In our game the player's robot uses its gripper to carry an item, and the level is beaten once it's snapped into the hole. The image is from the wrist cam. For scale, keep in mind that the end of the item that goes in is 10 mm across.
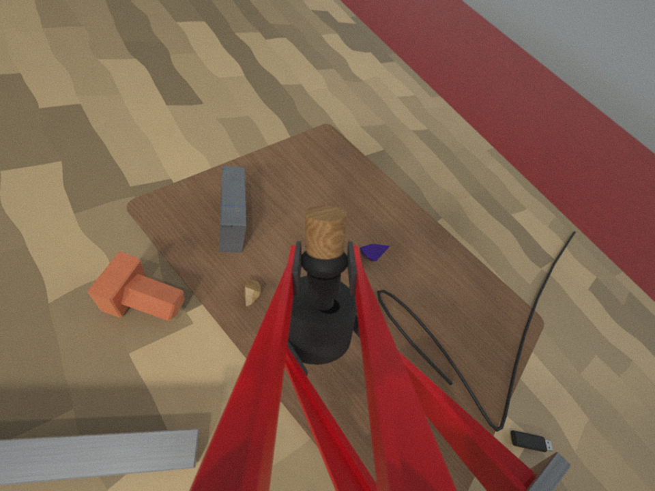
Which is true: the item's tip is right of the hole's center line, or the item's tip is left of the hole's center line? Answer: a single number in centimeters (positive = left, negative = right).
0.3
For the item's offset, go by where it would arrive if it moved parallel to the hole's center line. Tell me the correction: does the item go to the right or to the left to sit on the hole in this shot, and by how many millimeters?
To the right, 3 millimeters
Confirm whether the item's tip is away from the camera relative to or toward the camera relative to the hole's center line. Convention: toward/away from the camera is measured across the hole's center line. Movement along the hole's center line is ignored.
toward
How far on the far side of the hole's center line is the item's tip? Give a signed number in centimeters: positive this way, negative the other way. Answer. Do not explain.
-0.1
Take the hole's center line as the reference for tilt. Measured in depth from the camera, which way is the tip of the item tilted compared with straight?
Toward the camera
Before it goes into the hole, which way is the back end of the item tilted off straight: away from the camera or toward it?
The back end is tilted 5° away from the camera.
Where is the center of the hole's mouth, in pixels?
(328, 305)
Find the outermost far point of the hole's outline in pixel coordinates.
(329, 298)
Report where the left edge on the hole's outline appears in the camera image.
(317, 304)
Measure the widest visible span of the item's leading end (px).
19 px
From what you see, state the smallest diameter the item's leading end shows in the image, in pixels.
12 px
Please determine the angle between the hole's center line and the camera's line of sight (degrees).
48°
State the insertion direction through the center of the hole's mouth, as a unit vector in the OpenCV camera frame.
[-0.08, 0.84, 0.53]
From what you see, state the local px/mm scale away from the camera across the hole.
1.4
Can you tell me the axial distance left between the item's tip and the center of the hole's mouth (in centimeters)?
0.1 cm
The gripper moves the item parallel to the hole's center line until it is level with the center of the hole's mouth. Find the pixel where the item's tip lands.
(322, 306)
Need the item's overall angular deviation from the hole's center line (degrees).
6°
